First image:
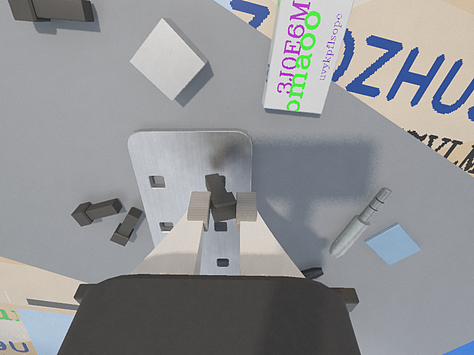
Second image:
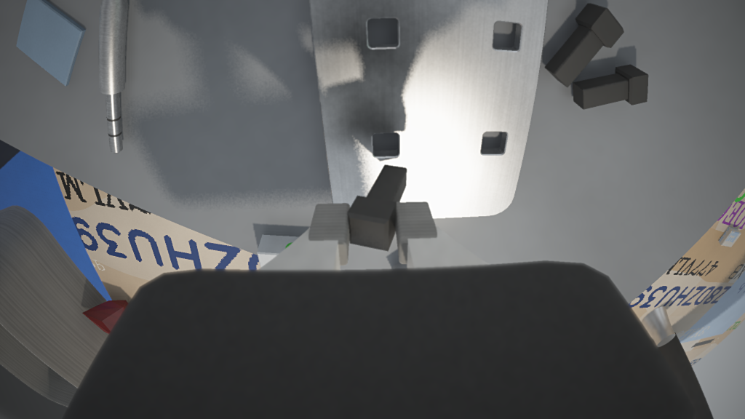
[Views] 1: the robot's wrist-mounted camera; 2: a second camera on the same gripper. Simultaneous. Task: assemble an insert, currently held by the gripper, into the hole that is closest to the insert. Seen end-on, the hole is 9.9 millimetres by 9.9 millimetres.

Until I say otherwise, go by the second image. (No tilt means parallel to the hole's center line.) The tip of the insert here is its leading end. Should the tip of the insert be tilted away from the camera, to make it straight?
No
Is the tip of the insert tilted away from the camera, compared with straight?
Yes
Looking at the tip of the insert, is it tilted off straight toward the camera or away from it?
Away
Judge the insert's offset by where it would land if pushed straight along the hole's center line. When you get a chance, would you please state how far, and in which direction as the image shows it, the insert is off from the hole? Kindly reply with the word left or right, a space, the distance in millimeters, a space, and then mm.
right 2.1 mm
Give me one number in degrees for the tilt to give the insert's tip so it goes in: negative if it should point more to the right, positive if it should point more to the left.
+18°
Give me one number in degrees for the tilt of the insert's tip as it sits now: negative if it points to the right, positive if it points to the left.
-18°
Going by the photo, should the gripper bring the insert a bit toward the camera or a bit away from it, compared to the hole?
A bit toward the camera, 7.8 mm.
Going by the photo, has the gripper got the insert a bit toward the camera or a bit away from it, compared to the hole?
A bit away from the camera, 7.8 mm.
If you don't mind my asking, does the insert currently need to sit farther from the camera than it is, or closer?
closer
